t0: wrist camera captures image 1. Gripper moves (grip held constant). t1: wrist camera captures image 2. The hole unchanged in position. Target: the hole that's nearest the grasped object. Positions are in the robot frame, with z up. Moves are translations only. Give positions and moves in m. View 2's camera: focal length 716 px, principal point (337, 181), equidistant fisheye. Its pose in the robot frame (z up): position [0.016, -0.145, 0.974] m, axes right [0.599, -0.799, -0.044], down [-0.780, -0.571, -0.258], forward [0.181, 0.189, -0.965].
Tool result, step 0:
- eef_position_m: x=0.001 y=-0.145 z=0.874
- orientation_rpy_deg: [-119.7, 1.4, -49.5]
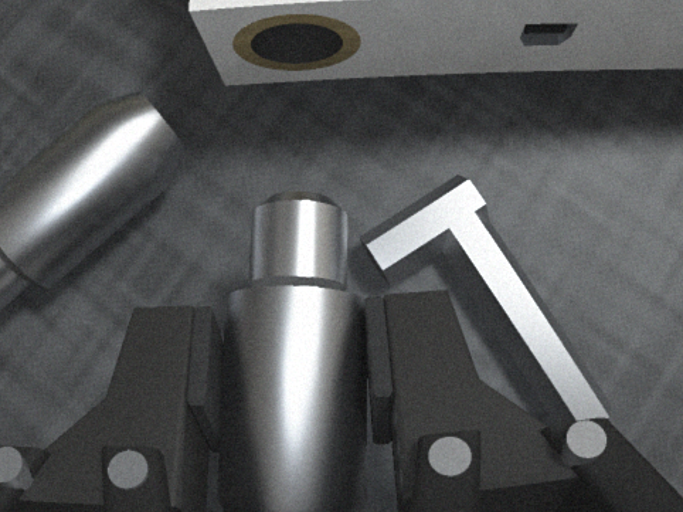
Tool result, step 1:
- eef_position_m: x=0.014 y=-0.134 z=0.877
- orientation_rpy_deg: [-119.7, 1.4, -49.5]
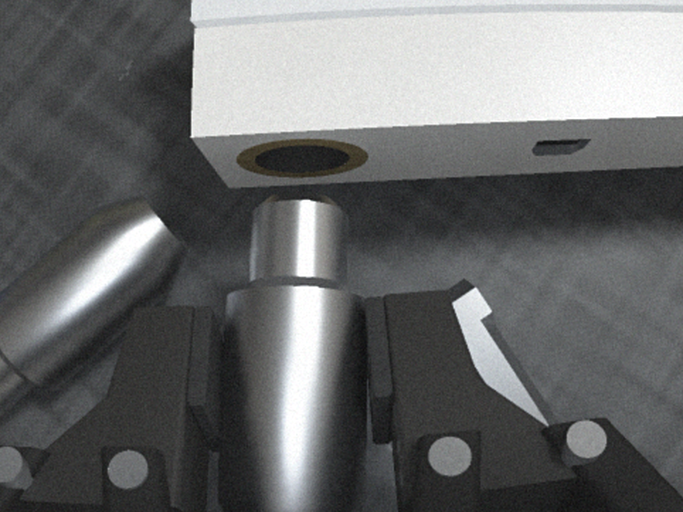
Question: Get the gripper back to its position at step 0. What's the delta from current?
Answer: x=-0.013 y=-0.011 z=-0.003

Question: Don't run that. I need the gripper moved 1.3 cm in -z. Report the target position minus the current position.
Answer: x=0.000 y=0.000 z=-0.013
